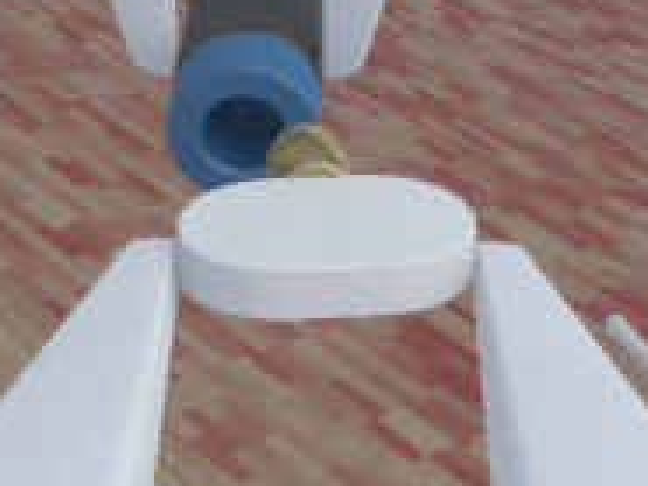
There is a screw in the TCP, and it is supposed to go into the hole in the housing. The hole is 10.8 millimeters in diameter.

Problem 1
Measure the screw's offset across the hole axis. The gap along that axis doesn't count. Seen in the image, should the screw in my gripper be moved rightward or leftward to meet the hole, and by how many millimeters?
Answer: Leftward, 8.1 mm
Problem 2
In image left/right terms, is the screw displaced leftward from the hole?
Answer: No
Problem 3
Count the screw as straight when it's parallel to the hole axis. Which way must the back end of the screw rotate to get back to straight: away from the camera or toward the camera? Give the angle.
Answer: Away from the camera, 9°
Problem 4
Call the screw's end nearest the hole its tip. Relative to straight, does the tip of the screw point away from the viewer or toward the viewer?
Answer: away
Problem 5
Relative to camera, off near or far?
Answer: Near
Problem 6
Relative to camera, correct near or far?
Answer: Far
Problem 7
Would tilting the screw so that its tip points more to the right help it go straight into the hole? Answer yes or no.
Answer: yes
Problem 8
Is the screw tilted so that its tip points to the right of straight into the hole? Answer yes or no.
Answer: no
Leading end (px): (305, 159)
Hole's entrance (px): (242, 137)
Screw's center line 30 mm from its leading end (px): (332, 269)
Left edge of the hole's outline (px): (201, 134)
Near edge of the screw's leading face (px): (307, 123)
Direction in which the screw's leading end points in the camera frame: [-0.11, -0.47, 0.87]
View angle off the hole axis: 31°
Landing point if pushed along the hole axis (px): (306, 132)
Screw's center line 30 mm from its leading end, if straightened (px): (299, 303)
